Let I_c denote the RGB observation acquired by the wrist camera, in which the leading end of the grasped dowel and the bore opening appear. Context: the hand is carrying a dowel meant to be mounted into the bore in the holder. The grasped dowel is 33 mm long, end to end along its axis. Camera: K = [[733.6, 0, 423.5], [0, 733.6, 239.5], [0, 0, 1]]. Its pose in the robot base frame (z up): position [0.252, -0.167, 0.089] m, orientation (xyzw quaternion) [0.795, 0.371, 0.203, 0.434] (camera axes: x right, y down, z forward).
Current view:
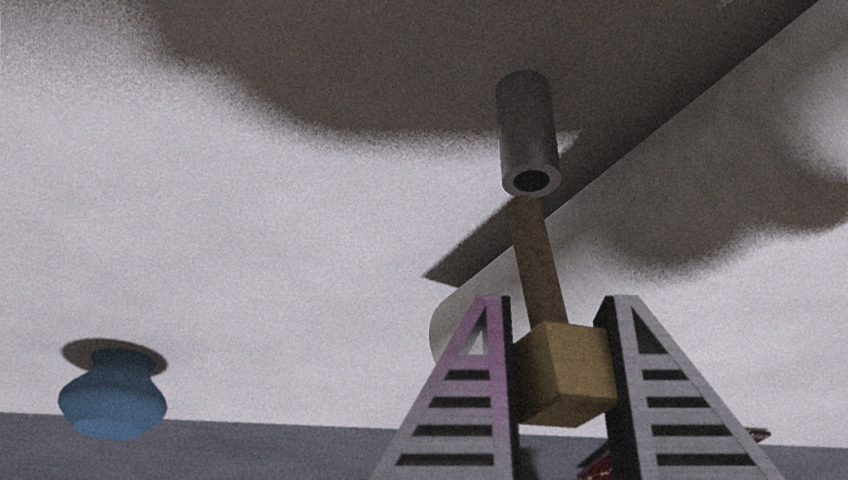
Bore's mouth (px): (531, 181)
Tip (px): (522, 201)
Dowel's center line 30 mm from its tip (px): (563, 390)
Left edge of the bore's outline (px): (513, 183)
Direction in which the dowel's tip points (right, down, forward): [-0.11, -0.84, 0.54]
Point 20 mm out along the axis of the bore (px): (542, 294)
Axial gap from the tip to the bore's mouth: 5 mm
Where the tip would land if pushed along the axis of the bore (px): (519, 175)

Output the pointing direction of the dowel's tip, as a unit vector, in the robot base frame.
[-0.07, -0.08, -0.99]

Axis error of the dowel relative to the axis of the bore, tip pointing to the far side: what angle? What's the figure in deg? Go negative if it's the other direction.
-1.2

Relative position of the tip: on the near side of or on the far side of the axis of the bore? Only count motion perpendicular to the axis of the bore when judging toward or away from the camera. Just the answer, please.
Near side

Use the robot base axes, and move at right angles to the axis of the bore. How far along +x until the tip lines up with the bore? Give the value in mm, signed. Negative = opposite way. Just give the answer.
2

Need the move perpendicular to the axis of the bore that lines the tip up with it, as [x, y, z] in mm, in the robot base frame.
[2.3, 0.6, 0.0]

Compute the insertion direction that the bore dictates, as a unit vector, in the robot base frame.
[0.00, 0.00, -1.00]

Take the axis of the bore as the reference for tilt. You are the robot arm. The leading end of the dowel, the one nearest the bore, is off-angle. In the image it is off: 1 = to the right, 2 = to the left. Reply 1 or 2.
2

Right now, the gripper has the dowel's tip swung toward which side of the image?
Left

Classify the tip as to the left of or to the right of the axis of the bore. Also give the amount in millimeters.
Left, 2 mm
